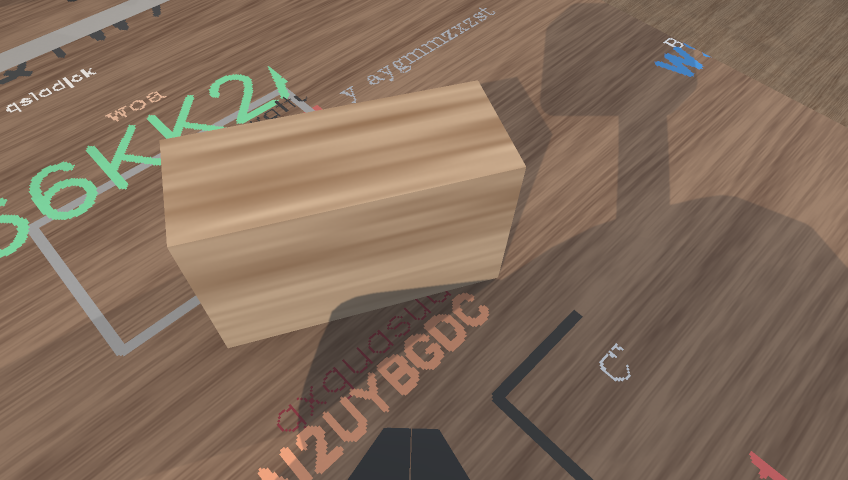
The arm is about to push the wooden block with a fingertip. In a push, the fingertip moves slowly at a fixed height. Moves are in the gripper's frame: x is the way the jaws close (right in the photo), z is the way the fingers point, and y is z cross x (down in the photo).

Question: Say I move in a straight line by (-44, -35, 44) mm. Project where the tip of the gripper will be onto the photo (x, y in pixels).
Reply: (245, 208)

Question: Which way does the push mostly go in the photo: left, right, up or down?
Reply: up

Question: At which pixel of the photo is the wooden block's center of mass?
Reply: (350, 217)

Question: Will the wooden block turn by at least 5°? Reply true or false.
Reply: true

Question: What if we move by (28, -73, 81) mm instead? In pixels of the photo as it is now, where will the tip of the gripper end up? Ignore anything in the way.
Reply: (514, 65)
